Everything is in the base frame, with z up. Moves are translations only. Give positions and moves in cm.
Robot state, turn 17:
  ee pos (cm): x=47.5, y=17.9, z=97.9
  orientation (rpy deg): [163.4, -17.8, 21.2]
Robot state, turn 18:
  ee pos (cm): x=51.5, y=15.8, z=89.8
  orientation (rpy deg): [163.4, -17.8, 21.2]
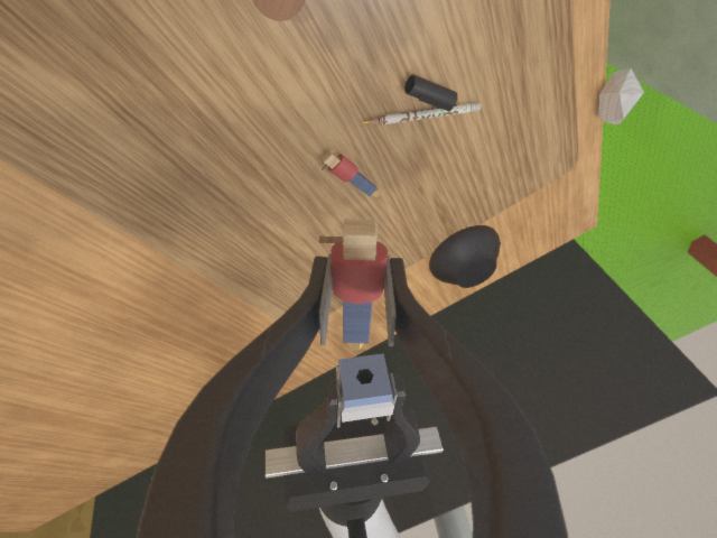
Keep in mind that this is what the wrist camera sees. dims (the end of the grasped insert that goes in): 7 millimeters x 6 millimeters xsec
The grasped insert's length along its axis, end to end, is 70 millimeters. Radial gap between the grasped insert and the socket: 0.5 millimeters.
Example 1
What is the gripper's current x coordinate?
51.5 cm

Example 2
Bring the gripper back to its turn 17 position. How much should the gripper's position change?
x=-4.0, y=2.1, z=8.1
